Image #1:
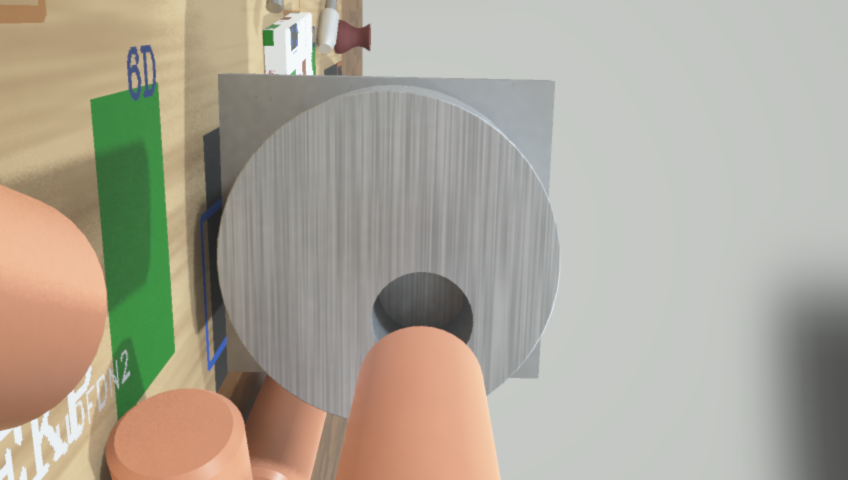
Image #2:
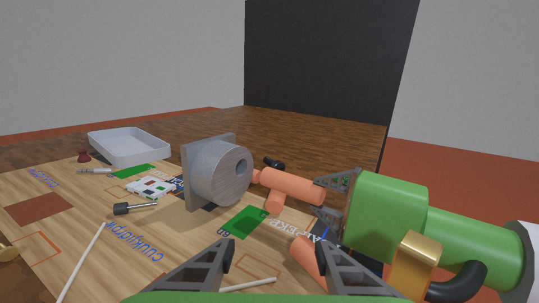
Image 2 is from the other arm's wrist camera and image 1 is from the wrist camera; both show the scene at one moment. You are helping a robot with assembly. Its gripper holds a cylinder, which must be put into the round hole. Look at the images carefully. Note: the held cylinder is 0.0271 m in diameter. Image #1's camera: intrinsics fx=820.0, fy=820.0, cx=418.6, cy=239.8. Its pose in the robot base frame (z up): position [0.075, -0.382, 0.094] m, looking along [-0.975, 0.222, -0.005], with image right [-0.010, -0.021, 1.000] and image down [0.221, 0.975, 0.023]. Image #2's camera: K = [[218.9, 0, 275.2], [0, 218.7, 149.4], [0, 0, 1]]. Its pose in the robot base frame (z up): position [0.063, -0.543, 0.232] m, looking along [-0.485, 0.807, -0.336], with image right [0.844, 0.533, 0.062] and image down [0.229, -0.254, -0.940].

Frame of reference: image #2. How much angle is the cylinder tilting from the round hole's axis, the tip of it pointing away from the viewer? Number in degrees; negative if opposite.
0.1

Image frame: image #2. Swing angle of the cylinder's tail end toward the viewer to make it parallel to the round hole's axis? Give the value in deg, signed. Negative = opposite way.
-0.1
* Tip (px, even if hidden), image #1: (420, 382)
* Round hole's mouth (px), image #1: (421, 321)
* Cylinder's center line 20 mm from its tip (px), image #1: (419, 422)
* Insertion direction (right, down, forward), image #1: [0.01, -0.22, 0.98]
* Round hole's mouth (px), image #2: (241, 167)
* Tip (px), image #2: (264, 175)
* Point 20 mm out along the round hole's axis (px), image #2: (252, 171)
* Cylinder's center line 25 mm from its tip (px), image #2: (279, 180)
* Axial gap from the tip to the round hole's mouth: 41.4 mm
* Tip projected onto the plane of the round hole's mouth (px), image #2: (241, 167)
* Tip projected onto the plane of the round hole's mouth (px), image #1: (421, 321)
